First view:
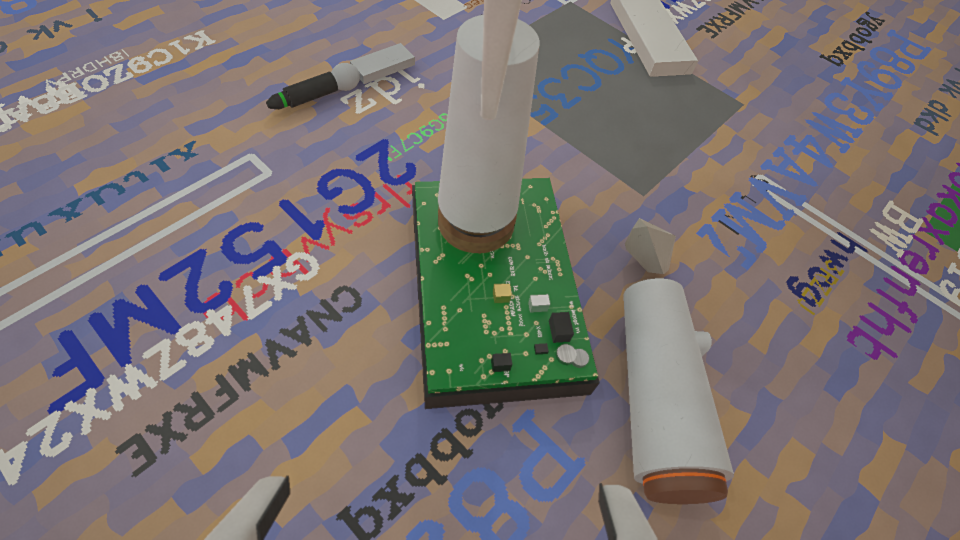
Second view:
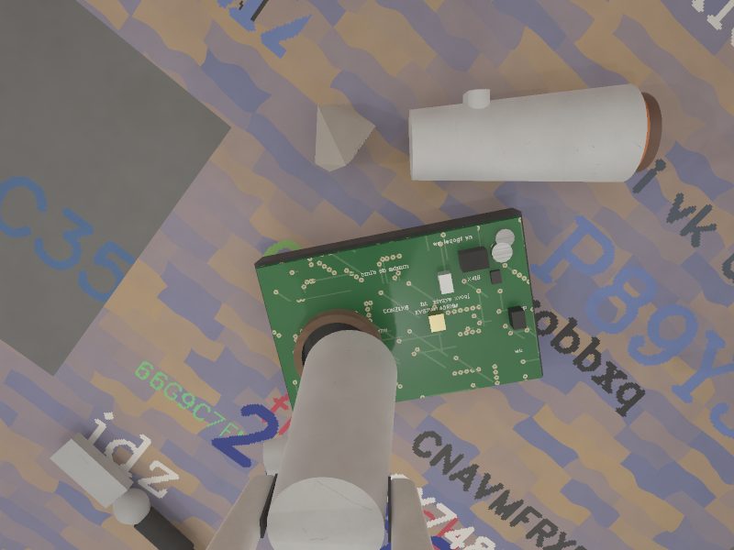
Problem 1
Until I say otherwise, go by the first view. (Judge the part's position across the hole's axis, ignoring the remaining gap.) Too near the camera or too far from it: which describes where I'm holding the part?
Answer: Too near the camera.
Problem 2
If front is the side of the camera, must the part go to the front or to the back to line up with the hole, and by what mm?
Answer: To the back, 5.4 mm.
